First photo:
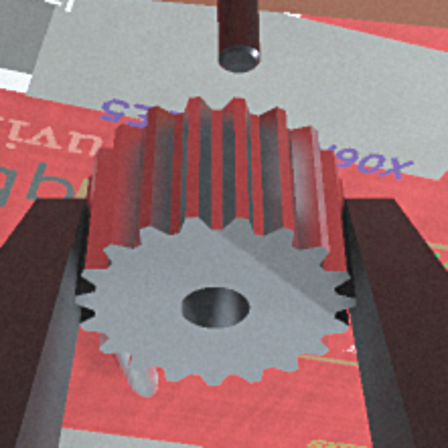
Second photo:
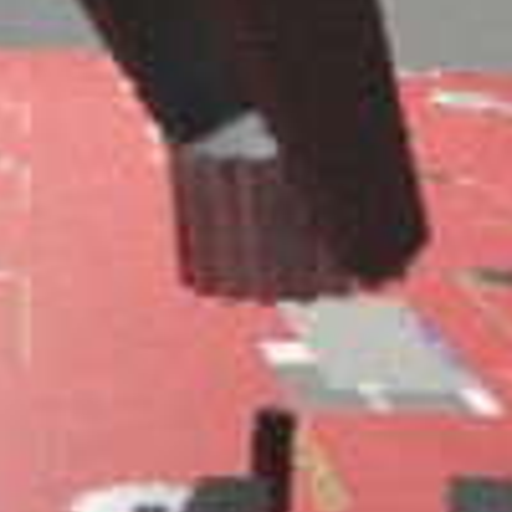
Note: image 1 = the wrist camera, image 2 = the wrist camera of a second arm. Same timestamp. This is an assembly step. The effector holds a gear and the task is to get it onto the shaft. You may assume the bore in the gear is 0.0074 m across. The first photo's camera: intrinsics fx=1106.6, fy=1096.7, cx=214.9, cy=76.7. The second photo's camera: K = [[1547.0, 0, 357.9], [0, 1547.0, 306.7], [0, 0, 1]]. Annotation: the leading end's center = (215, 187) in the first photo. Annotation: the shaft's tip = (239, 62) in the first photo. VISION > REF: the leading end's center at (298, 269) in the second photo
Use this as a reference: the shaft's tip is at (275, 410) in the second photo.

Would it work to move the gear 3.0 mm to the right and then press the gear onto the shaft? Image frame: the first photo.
Not yet. Tilt the gear's back end 8 degrees away from the viewer, pivoting on its leading end. Then make that move, and push it straight on.
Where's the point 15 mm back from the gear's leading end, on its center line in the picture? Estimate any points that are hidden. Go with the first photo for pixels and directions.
(215, 290)
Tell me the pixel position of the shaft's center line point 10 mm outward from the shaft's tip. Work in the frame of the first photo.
(240, 123)
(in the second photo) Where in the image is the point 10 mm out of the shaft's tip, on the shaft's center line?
(279, 334)
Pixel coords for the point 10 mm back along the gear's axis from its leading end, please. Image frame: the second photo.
(292, 190)
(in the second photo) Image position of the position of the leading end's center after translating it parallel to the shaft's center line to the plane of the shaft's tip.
(289, 417)
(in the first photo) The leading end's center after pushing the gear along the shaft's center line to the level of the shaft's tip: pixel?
(215, 64)
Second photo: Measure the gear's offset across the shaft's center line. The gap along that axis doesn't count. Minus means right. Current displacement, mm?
-1.9 mm
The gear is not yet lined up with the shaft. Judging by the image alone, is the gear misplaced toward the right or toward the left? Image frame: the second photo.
Toward the right
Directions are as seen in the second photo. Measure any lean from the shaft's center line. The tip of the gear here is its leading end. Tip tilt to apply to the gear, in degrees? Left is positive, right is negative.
+7°
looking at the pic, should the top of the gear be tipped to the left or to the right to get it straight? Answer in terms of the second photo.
right
